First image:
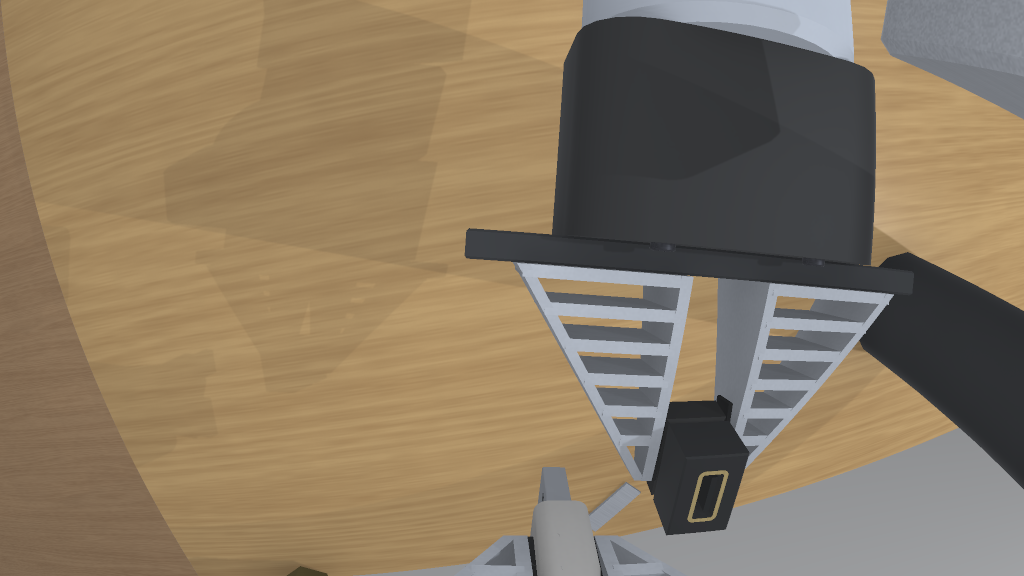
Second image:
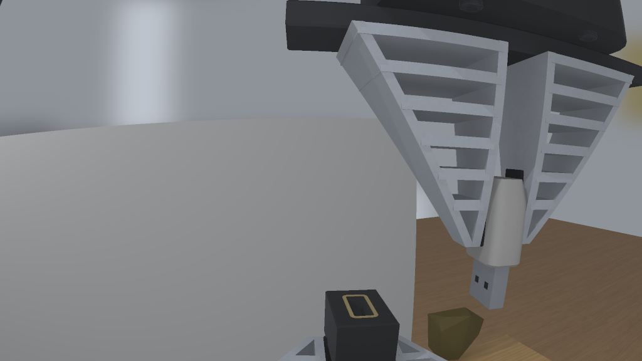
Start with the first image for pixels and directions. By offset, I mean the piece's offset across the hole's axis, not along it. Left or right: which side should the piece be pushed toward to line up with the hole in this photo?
right
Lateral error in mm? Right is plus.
-30 mm
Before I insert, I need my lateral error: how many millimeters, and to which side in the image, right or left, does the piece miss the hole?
30 mm, left
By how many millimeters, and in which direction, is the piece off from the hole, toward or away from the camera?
17 mm toward the camera
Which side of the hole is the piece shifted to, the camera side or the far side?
The camera side, 17 mm.
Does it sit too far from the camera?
No.
